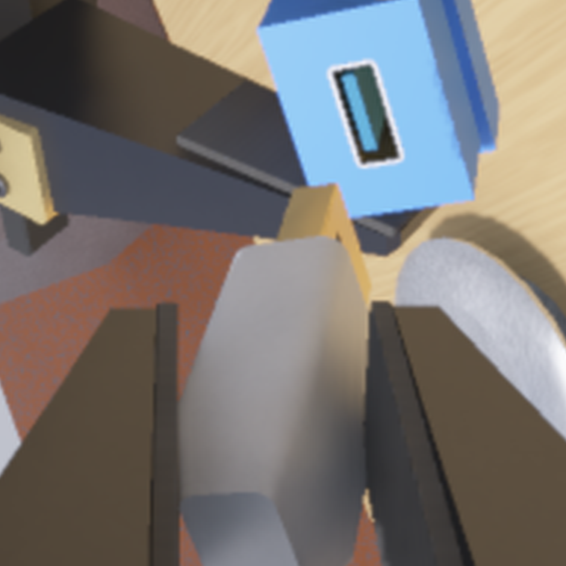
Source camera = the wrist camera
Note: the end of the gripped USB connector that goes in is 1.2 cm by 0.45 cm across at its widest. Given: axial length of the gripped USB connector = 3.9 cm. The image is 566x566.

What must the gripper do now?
It's lined up and straight, so guide it straight in.
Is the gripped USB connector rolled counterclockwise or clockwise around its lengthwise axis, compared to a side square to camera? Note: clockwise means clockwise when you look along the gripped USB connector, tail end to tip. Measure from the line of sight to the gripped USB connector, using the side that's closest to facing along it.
Counterclockwise
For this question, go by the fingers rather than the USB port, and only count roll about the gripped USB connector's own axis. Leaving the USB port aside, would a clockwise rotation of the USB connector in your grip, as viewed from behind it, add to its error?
No
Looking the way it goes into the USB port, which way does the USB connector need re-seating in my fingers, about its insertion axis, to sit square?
Clockwise
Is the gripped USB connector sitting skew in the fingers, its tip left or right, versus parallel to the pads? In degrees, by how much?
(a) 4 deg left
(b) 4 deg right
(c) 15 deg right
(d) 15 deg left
c
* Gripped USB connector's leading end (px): (333,237)
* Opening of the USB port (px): (366,115)
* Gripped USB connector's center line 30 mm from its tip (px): (271,460)
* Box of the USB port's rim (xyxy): [330, 62, 401, 165]
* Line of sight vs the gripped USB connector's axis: 35 deg
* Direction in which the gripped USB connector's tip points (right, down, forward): [0.25, -0.44, 0.86]
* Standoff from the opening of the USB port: 24 mm
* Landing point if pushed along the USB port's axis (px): (367,115)
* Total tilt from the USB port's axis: 0 deg
